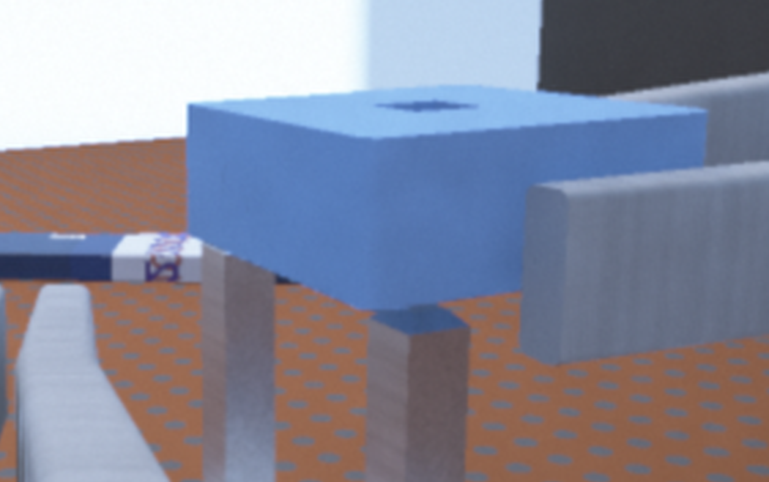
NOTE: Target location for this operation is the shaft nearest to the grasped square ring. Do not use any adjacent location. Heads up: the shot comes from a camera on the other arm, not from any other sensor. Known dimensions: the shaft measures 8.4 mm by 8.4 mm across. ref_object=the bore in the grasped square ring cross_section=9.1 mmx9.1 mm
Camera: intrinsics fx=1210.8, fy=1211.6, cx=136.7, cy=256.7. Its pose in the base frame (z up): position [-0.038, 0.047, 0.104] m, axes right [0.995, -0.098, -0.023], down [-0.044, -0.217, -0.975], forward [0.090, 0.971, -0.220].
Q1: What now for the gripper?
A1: It's lined up and straight, so push it straight on.
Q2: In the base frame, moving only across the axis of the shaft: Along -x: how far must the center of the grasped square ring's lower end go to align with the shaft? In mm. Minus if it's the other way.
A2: +0.2
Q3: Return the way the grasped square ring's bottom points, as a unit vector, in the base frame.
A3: [0.00, 0.00, -1.00]
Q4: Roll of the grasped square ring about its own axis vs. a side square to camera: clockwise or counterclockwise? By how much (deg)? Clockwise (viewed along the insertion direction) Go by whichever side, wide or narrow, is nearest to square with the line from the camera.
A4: Counterclockwise, 35°
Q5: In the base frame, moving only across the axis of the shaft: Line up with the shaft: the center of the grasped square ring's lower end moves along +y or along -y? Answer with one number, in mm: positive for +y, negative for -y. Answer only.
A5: -0.1
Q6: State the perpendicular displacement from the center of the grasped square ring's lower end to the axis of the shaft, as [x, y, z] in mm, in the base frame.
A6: [-0.2, -0.1, 0.0]
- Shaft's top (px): x=418, y=306
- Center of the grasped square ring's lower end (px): x=422, y=249
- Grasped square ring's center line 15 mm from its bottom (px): x=425, y=118
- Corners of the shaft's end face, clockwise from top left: x=390, y=303, x=423, y=299, x=447, y=308, x=413, y=313
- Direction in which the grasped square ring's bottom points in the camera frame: [0.02, 0.98, 0.22]
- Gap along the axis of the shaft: 6.7 mm
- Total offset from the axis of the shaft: 0.2 mm
